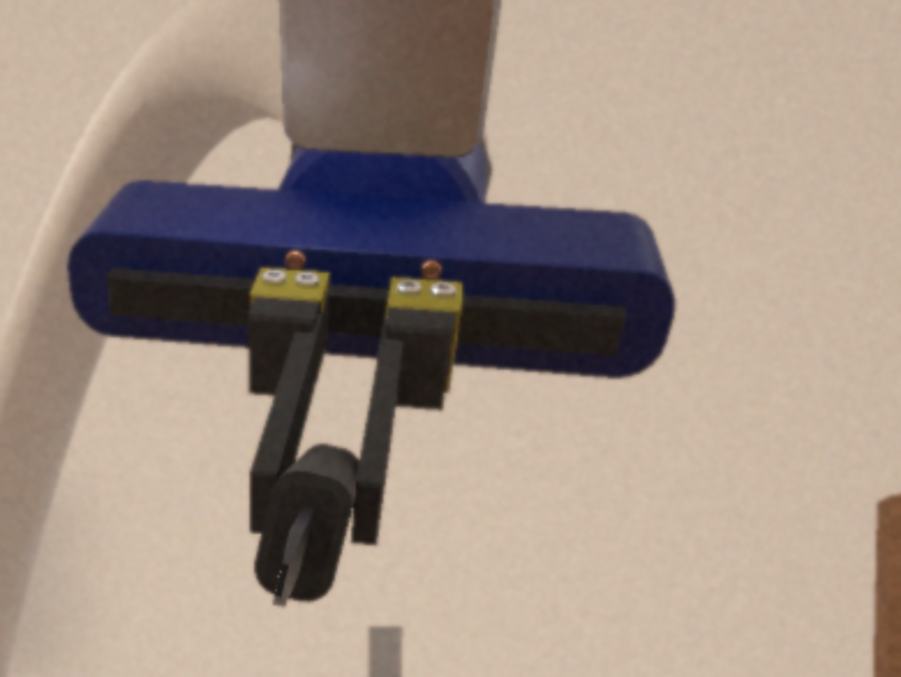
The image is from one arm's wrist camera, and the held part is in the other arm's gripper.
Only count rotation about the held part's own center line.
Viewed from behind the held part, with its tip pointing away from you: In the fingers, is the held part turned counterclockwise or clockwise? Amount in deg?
8° counterclockwise
